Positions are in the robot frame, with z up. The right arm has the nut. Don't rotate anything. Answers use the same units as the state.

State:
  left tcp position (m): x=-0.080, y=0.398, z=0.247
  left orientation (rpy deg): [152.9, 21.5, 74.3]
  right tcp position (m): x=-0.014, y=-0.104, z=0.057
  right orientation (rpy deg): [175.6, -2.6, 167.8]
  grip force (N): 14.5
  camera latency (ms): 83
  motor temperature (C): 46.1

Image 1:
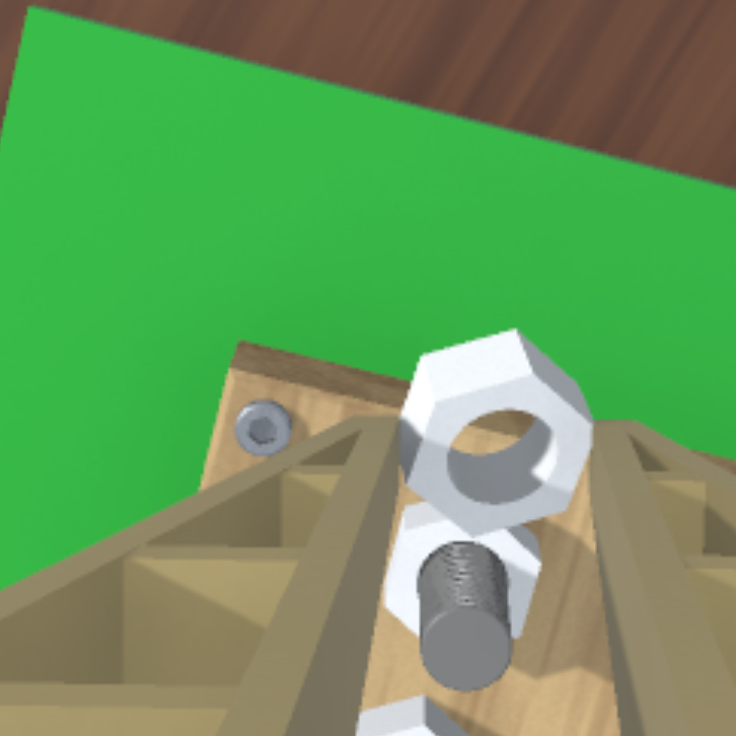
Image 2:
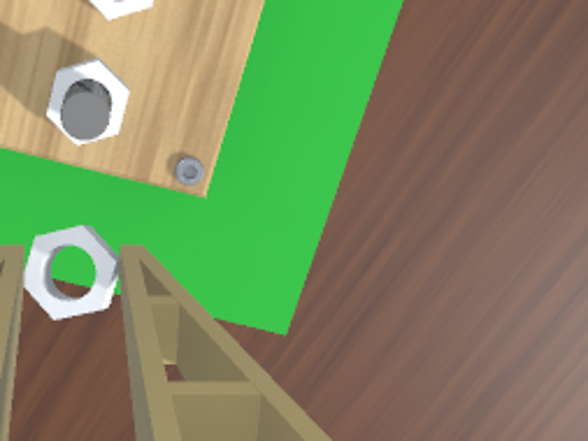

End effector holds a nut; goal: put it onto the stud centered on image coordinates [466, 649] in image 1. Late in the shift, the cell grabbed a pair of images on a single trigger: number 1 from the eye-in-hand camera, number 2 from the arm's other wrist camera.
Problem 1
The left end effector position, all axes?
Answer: x=-0.080, y=0.398, z=0.247
